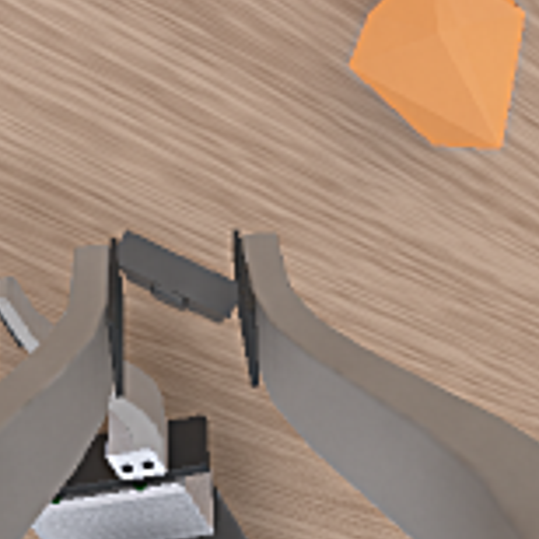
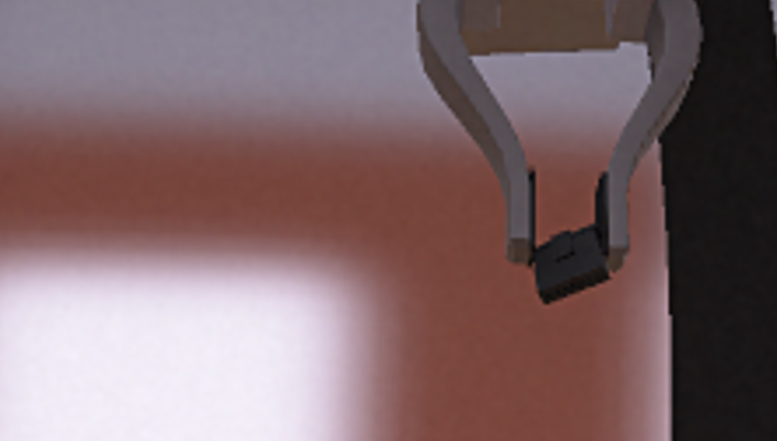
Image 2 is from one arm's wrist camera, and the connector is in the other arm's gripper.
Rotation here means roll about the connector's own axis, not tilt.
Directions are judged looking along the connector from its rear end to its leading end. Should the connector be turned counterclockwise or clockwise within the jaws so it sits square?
counterclockwise

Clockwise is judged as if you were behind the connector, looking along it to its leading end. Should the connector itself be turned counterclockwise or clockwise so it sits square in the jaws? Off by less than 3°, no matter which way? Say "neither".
counterclockwise

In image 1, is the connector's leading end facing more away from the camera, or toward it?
away
